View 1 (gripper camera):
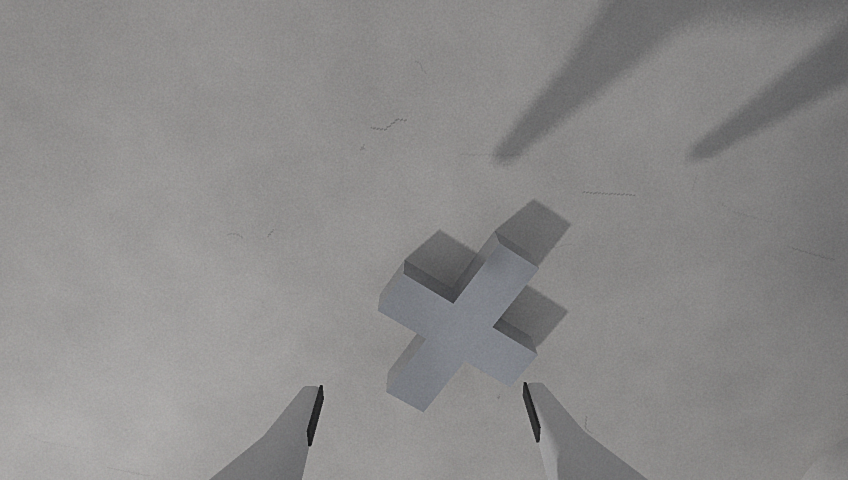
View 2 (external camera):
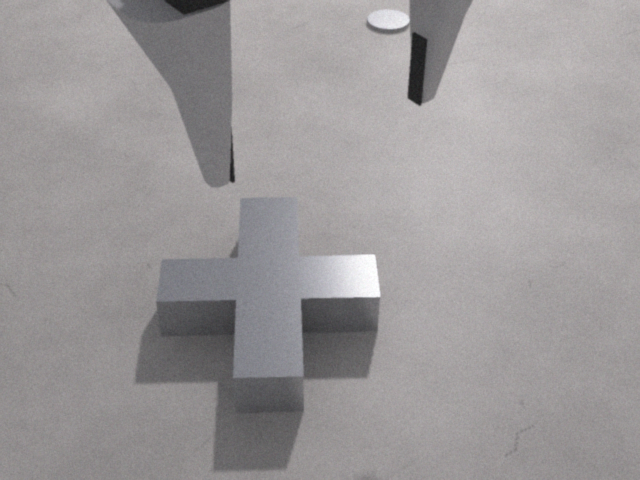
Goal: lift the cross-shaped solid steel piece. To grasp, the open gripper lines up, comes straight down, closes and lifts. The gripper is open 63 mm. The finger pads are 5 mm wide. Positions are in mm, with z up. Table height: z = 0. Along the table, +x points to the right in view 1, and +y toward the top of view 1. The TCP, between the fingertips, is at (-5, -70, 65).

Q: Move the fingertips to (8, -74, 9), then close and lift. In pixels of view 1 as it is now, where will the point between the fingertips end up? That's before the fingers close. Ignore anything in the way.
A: (452, 318)

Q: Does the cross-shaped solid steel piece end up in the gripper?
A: Yes

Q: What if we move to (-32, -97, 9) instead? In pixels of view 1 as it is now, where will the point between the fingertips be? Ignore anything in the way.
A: (359, 365)

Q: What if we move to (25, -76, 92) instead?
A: (534, 470)

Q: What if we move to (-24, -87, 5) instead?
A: (377, 339)

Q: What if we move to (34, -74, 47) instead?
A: (534, 370)
